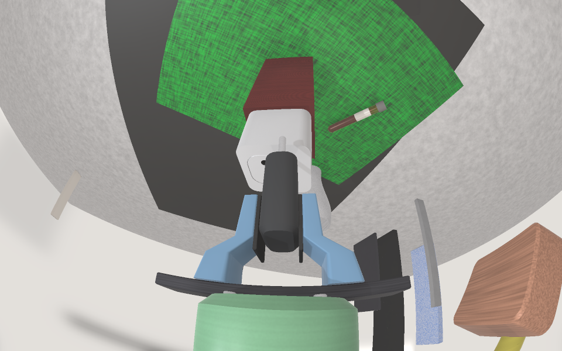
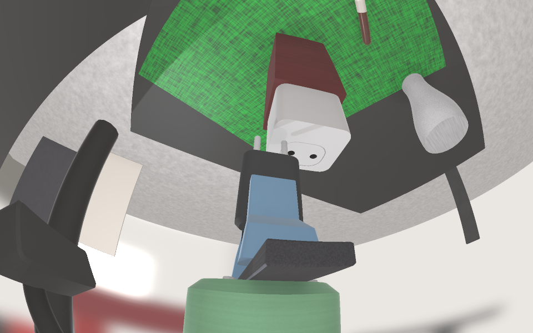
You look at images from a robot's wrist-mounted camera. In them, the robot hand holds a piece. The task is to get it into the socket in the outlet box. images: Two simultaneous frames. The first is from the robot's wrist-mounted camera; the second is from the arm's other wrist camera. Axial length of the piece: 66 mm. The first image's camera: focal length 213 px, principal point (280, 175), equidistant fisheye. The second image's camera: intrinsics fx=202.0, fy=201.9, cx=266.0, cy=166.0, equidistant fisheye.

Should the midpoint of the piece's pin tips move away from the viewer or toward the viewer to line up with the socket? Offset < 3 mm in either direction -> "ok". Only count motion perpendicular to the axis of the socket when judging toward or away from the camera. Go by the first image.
away

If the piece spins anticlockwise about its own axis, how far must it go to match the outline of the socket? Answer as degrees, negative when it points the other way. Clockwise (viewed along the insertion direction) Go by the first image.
2

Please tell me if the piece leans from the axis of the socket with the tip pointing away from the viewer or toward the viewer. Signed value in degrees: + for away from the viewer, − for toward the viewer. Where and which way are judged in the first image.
1

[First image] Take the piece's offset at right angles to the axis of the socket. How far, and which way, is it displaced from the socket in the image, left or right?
9.2 mm right

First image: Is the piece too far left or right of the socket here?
right

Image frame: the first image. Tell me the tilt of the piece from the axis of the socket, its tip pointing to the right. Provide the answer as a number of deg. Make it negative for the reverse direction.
-4

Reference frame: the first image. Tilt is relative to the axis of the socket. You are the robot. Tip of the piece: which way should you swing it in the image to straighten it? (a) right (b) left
a

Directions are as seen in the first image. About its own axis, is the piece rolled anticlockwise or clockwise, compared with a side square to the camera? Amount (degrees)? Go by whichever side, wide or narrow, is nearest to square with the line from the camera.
6 degrees anticlockwise
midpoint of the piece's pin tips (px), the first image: (283, 148)
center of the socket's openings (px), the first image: (266, 170)
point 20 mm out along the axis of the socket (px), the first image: (263, 191)
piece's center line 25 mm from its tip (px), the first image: (282, 177)
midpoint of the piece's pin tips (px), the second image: (271, 139)
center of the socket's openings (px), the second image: (302, 154)
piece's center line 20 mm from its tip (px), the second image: (270, 161)
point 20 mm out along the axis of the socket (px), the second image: (303, 176)
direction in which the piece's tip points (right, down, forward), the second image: [0.03, -0.78, 0.62]
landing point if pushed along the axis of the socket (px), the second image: (271, 135)
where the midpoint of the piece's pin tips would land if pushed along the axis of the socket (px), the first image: (284, 144)
